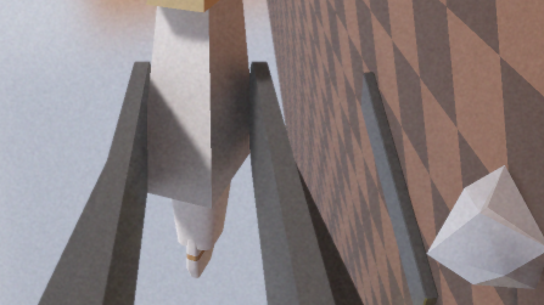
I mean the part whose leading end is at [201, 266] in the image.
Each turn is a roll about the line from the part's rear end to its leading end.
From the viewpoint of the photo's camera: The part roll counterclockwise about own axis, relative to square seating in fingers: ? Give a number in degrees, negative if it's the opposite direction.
-23

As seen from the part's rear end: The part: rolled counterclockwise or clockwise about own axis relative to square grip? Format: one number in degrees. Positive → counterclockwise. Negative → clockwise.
-23
